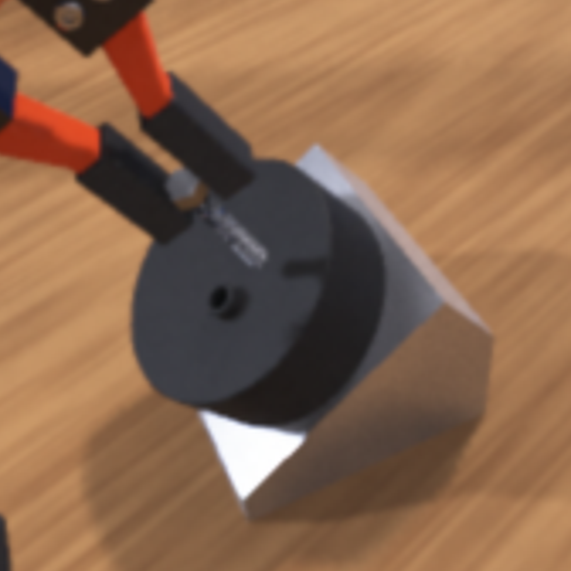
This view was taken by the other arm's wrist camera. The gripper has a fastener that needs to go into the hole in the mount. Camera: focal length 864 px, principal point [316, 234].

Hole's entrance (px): [218, 297]
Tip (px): [259, 259]
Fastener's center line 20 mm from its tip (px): [222, 222]
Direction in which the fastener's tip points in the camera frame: [0.38, 0.45, 0.81]
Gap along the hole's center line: 2.3 mm
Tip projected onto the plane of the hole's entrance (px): [265, 262]

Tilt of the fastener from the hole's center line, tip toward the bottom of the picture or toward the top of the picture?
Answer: Down

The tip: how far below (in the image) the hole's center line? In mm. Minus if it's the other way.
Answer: -13.5

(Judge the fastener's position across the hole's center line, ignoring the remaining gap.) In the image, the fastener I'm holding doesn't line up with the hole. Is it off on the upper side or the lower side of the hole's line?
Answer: upper

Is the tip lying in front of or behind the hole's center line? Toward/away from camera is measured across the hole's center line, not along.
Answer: In front

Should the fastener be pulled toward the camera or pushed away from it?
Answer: pushed

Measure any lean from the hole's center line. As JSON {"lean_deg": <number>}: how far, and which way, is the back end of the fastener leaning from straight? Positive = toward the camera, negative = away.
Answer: {"lean_deg": 11}

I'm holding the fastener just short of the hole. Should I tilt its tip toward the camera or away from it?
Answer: Toward the camera.
